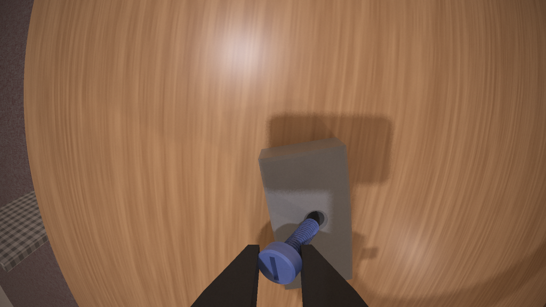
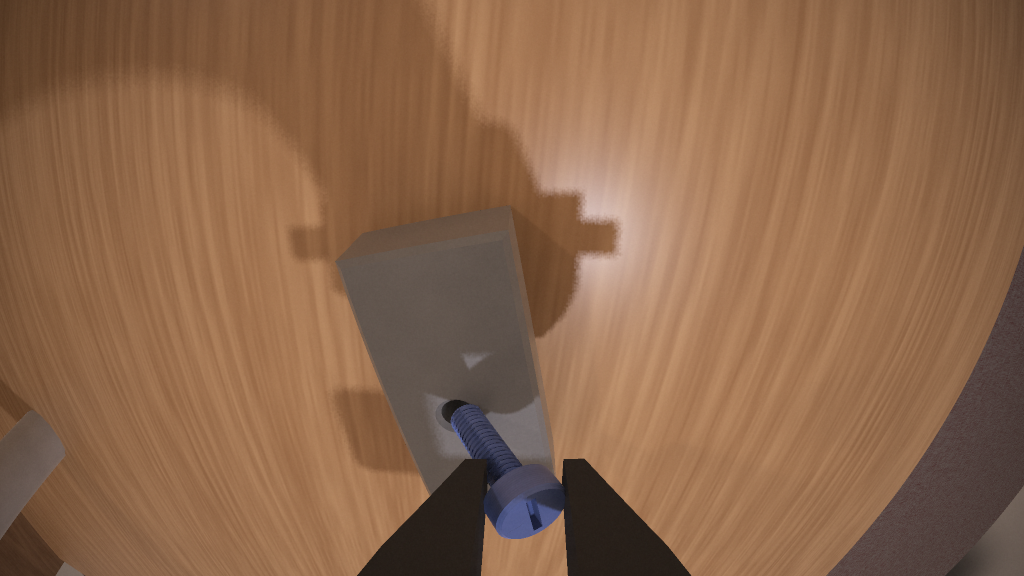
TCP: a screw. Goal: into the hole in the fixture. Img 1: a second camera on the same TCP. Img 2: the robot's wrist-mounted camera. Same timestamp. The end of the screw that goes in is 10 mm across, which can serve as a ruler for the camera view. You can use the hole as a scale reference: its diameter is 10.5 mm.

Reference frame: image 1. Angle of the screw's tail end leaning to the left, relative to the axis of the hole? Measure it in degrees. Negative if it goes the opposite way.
28
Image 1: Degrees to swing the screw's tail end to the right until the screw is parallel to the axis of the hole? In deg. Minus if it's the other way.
28
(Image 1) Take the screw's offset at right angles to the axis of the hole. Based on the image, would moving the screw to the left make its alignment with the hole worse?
Yes
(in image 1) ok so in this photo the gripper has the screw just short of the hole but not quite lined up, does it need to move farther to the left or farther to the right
farther to the right
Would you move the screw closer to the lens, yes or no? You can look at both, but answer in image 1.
Yes
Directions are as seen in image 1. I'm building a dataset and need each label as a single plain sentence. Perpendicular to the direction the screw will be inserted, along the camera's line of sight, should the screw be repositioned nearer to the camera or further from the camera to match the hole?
It should be repositioned nearer to the camera.
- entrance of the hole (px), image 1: [315, 220]
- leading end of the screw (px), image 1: [311, 225]
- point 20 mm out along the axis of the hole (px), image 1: [320, 240]
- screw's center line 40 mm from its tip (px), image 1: [274, 268]
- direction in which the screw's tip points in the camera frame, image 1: [0.51, -0.22, 0.83]
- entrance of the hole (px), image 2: [457, 416]
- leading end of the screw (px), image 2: [465, 417]
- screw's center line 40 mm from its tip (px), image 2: [533, 513]
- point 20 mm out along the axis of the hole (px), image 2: [449, 465]
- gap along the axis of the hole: 2 mm
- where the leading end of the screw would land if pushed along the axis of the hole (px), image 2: [466, 411]
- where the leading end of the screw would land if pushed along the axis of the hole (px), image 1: [310, 223]
